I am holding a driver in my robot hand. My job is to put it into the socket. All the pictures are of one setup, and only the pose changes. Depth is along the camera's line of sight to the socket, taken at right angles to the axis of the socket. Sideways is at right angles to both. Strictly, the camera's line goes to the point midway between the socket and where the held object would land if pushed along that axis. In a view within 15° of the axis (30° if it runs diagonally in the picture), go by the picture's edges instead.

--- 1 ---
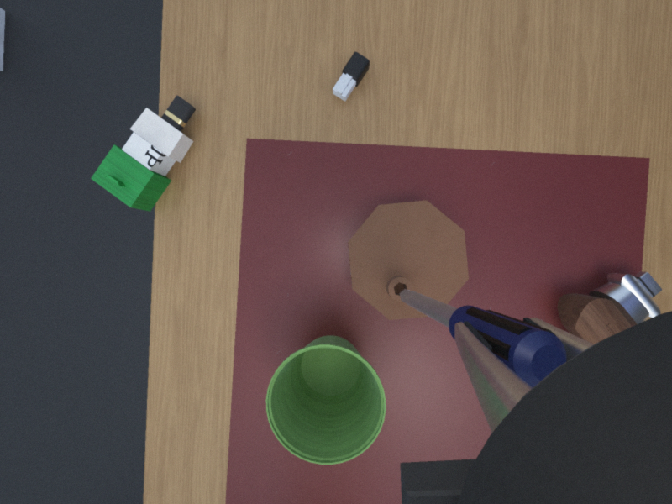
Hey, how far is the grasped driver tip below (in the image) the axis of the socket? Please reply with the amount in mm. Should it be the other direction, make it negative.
2.7

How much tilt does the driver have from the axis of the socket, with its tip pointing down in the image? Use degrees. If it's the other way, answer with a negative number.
-0.2

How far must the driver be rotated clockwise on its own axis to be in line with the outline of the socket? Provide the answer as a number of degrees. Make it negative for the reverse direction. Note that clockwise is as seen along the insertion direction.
0.5

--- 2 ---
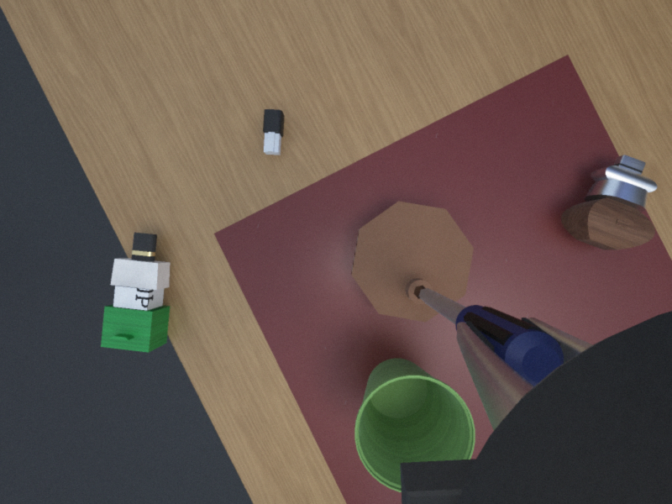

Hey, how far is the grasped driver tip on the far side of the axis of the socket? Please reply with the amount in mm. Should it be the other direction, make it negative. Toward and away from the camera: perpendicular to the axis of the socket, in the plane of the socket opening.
0.1

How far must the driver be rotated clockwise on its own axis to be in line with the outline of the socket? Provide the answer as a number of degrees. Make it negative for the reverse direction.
0.0

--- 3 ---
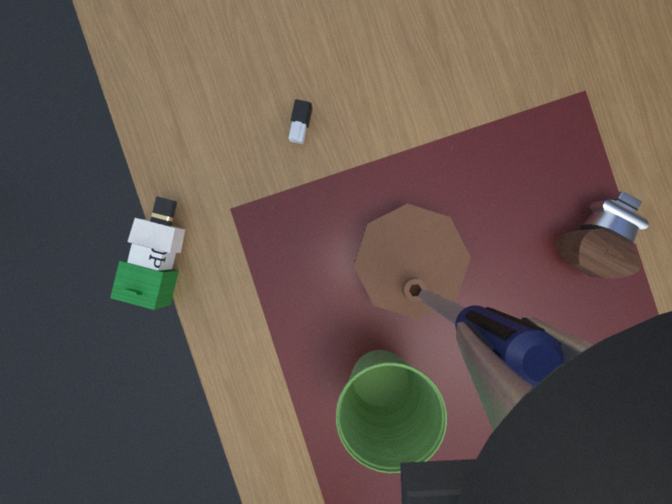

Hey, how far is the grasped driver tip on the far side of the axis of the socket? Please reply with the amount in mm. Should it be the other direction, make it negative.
0.0

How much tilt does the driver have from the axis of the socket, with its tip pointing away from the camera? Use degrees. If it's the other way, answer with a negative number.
0.0

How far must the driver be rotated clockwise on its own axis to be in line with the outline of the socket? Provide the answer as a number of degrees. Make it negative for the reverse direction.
0.0

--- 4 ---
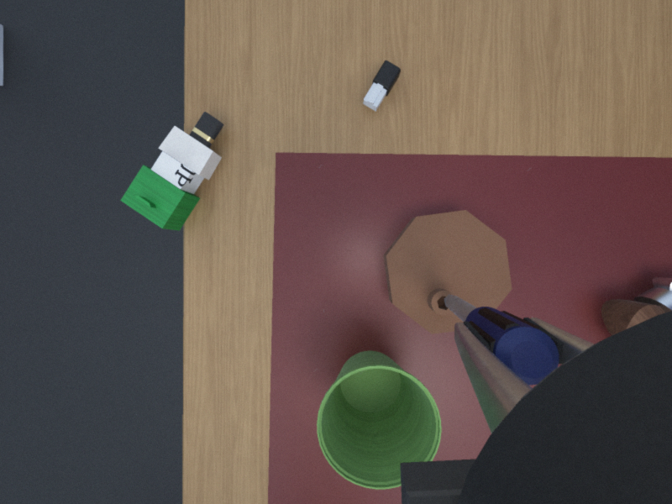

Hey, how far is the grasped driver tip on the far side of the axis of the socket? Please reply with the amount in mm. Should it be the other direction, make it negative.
0.7

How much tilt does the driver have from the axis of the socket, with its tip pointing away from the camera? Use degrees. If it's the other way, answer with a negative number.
9.3

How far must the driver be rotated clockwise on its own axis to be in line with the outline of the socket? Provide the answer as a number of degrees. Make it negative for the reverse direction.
-1.6

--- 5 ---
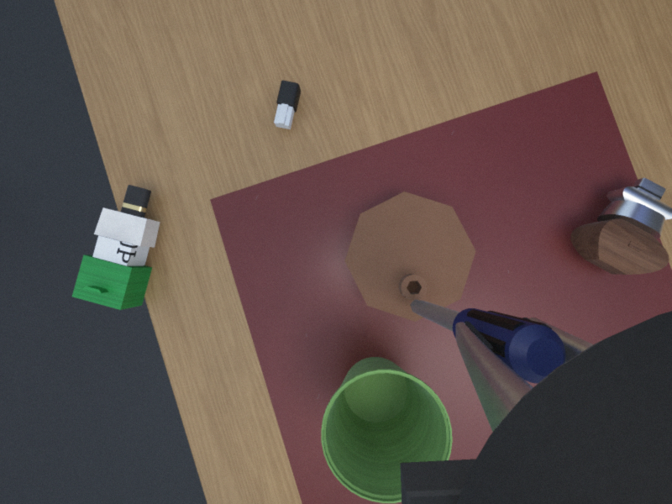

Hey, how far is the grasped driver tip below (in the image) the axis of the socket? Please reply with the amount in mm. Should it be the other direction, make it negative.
12.3

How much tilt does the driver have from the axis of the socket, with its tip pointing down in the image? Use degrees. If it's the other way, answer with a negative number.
1.7

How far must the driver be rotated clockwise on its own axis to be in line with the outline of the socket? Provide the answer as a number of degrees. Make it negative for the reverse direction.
-16.0

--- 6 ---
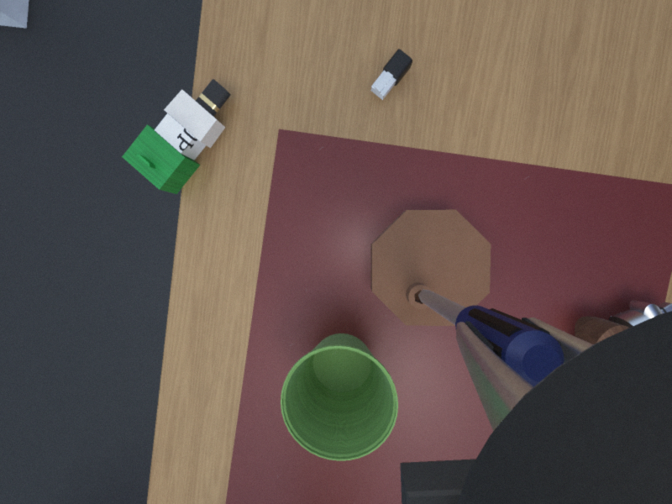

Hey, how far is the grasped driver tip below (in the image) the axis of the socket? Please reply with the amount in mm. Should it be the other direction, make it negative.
-3.0

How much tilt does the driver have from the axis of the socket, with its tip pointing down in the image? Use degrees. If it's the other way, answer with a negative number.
2.2

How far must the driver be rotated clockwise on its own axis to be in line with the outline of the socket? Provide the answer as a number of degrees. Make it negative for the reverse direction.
14.9

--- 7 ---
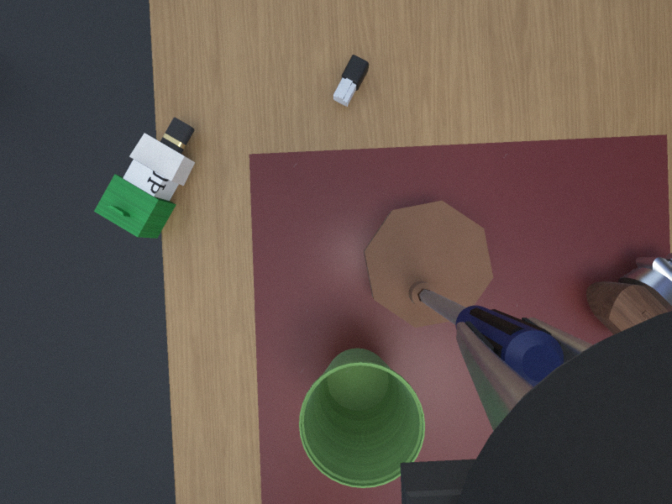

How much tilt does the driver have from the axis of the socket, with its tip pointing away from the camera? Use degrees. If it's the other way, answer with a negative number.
0.2

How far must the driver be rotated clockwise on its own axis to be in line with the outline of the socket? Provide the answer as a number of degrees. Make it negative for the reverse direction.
0.0

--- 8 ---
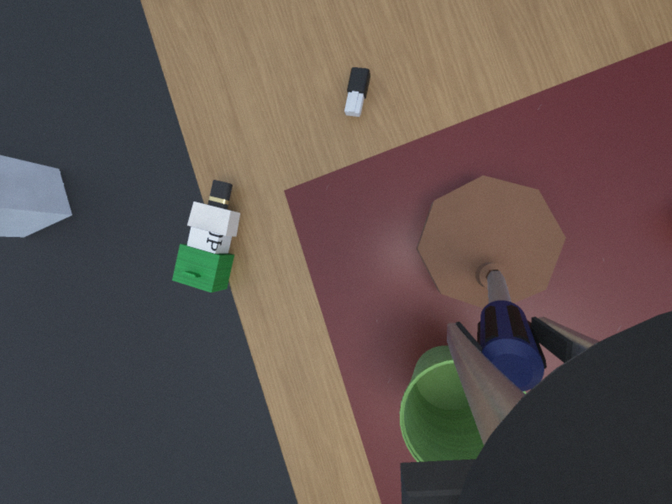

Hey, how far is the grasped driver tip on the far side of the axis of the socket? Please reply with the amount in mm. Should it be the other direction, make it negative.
0.0

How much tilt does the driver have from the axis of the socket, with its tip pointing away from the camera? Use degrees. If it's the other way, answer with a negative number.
12.3

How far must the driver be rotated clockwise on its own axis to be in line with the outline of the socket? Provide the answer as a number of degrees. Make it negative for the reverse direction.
-2.6
